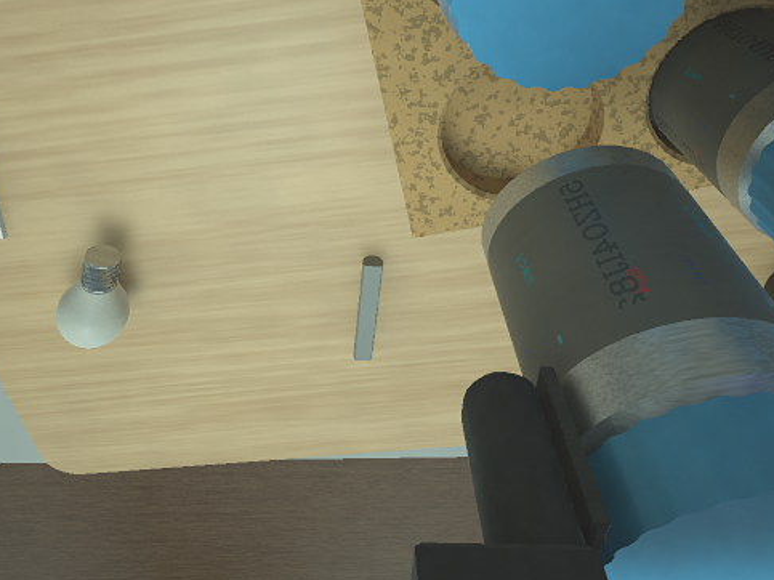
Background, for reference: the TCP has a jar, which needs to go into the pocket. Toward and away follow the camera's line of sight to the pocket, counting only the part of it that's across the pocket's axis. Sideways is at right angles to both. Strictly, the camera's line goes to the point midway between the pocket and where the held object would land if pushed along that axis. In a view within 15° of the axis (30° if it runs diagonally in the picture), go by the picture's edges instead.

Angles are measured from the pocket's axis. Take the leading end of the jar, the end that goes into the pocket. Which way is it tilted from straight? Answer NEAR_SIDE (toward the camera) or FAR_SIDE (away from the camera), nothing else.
NEAR_SIDE

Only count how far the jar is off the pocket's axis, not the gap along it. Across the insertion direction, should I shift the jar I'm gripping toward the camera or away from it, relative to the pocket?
I should shift it away from the camera.

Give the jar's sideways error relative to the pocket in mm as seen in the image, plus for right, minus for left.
+1 mm

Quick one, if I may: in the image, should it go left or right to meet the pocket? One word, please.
left

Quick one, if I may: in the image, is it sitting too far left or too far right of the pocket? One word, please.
right
